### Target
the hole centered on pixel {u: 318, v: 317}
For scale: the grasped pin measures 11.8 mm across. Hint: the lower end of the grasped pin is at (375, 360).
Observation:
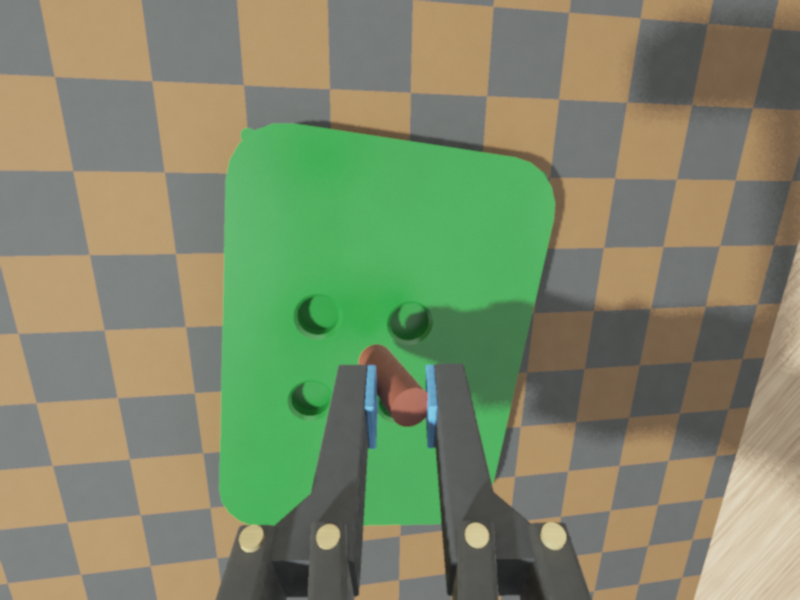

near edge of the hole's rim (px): (315, 297)
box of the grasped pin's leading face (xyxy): [358, 344, 391, 376]
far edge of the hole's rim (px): (321, 336)
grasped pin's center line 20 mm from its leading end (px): (394, 385)
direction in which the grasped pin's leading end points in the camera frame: [-0.34, -0.26, 0.90]
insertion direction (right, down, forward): [-0.16, -0.30, 0.94]
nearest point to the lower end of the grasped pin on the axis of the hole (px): (317, 334)
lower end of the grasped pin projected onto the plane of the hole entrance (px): (370, 341)

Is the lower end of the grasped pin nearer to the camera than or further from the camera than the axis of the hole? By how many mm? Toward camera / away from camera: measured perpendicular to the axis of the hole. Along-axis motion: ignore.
12.4 mm further

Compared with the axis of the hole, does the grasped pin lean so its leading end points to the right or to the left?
left

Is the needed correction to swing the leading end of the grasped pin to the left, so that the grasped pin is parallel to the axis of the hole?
no
